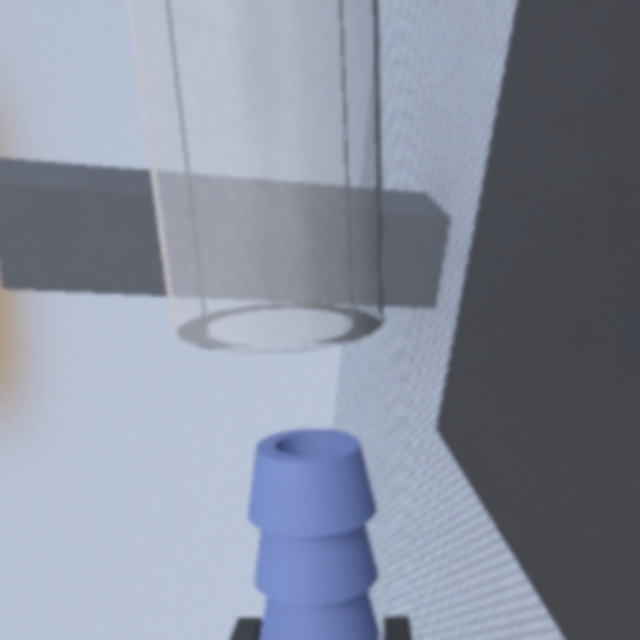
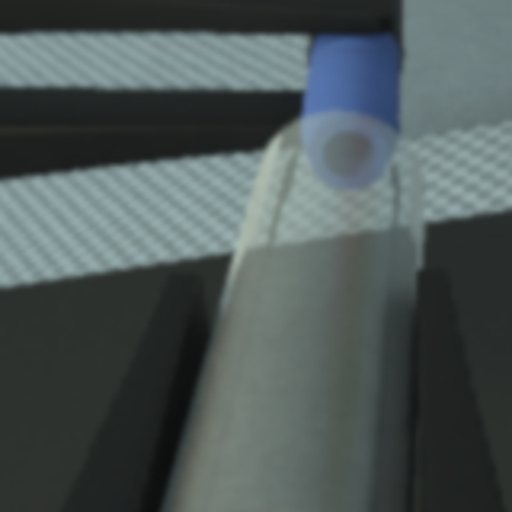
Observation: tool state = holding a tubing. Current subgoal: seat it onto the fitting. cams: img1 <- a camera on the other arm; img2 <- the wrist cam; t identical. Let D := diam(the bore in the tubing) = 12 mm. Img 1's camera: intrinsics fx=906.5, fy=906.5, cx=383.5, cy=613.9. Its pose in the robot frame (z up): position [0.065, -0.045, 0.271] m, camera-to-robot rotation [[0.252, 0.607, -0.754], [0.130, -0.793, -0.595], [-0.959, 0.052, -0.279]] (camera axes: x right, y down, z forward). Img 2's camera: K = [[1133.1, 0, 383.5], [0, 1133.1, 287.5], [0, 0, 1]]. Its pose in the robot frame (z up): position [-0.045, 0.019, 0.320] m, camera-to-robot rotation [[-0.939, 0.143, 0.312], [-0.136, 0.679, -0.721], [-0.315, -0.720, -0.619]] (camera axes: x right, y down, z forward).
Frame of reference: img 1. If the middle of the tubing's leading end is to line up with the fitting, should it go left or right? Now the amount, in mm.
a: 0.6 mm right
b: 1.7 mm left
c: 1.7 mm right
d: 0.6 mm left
c
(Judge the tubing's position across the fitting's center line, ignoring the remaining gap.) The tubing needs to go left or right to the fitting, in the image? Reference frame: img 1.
Right
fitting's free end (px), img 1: [308, 444]
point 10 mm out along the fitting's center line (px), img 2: [345, 199]
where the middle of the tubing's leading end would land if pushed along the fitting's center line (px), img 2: [345, 140]
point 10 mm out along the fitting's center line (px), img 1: [300, 325]
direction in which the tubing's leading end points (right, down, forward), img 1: [0.02, 0.85, 0.52]
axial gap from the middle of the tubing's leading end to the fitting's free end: 10.0 mm
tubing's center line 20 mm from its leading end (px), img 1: [257, 31]
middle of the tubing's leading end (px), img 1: [279, 326]
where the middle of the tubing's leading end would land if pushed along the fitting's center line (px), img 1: [288, 445]
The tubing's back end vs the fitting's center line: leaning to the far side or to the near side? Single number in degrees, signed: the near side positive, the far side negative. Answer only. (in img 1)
2
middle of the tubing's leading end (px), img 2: [341, 185]
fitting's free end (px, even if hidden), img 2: [348, 154]
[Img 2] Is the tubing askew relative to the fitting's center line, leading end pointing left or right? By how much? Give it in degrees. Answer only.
right, 2°
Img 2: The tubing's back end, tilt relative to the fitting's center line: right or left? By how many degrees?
left, 2°
